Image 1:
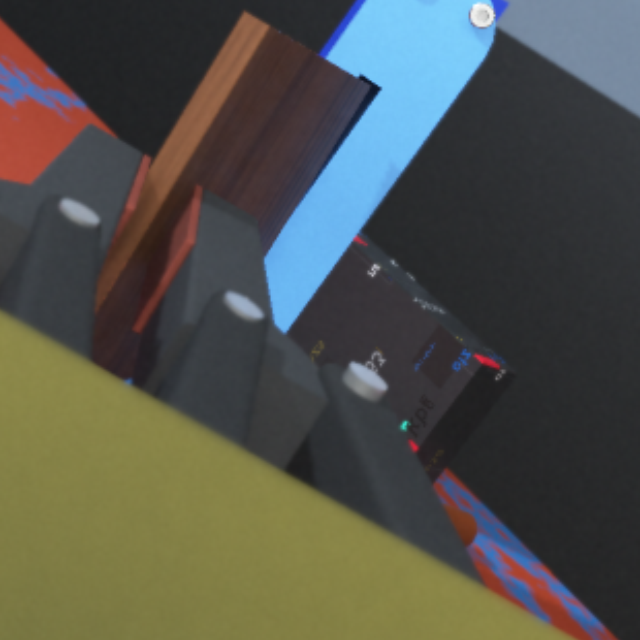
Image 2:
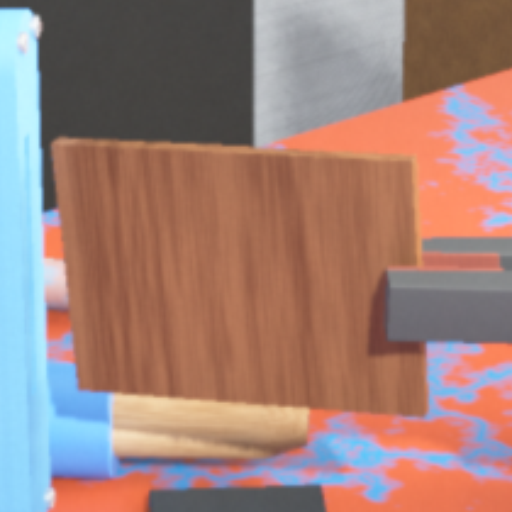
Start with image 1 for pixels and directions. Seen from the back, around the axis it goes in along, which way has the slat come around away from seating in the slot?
Counterclockwise

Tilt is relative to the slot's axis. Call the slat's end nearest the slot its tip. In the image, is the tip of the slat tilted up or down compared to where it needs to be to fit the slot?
down

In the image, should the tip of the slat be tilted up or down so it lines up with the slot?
up

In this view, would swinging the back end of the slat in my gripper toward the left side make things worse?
Yes
